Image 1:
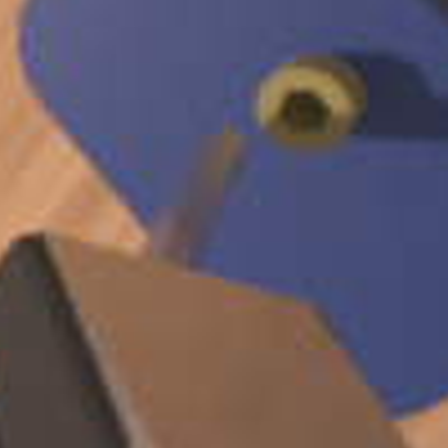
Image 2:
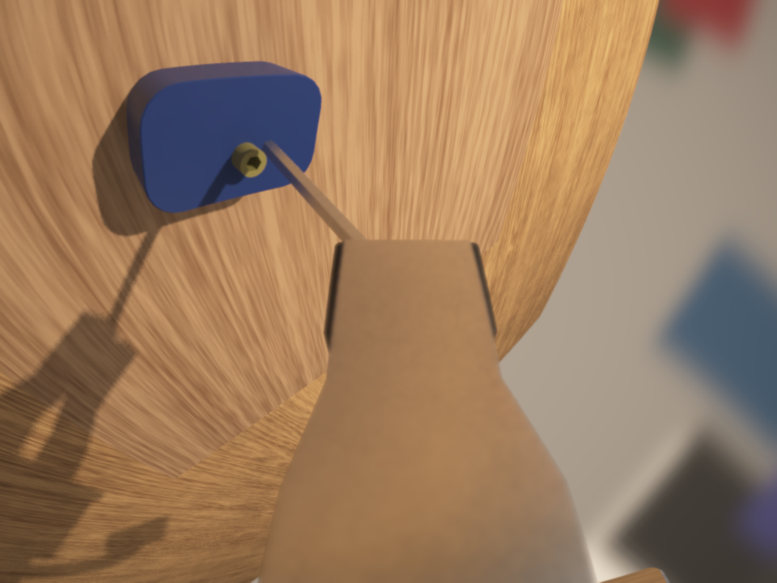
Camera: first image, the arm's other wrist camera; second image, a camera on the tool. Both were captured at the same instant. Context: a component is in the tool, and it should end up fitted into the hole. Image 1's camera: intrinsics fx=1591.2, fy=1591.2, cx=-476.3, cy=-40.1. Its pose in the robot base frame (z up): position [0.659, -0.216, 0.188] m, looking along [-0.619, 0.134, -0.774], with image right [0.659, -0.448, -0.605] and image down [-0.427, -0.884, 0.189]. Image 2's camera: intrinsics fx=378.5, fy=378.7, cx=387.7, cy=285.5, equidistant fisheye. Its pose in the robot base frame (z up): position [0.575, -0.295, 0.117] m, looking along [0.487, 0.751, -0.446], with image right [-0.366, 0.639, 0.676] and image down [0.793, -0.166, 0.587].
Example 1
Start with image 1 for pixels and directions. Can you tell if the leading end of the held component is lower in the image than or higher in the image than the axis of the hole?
lower
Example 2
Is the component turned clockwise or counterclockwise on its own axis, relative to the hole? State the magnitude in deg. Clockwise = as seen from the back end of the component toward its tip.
counterclockwise, 16°
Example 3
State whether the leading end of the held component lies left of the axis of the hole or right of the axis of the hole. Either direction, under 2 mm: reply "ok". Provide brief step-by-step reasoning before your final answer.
Tip at x=223, y=145, hole at x=303, y=111
Gap along the axis ≈ 4.4 mm
Pushed straight in, it lands at x=235, y=133
Its miss has a component of 65.5 px left
Scale that way ≈ 11.37 px/mm
Offset = 65.5 / 11.37 = 5.8 mm
So: left
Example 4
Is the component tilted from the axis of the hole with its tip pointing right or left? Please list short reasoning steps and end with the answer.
Tip at x=223, y=145
20 mm back along its center line: x=188, y=218
If it were straight, that would be at x=161, y=211
The difference has a component of 27.5 px right
At about 12.51 px/mm, that's 27.5 / 12.51 = 2.2 mm
Its back end leans asin(2.2 / 20) = 6° that way, so its tip points left
So: left
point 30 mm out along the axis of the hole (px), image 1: x=218, y=209
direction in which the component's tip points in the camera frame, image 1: [0.51, -0.21, 0.83]
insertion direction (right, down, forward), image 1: [0.60, -0.19, 0.77]
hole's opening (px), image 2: x=253, y=163
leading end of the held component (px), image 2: x=268, y=146
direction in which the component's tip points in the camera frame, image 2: [-0.60, -0.66, 0.45]
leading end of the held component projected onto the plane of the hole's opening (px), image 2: x=260, y=141
